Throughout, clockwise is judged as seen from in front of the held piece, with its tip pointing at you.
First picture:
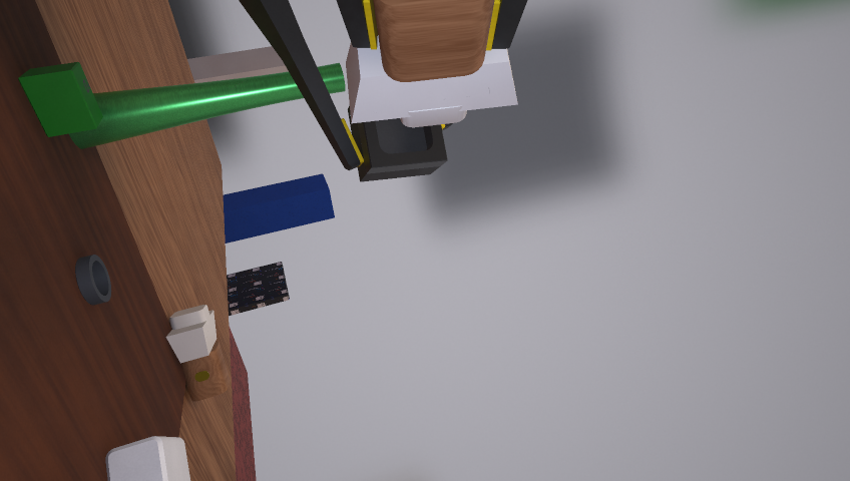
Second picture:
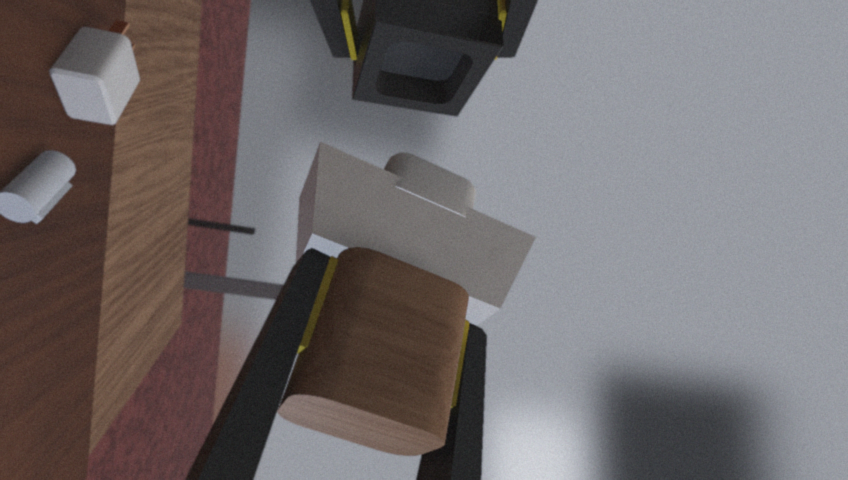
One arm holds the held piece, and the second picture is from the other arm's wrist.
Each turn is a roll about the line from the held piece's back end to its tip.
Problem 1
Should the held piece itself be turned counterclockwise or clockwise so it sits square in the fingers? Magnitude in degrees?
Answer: counterclockwise, 8 deg
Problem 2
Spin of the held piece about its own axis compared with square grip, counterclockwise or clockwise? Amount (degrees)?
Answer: clockwise, 8 deg
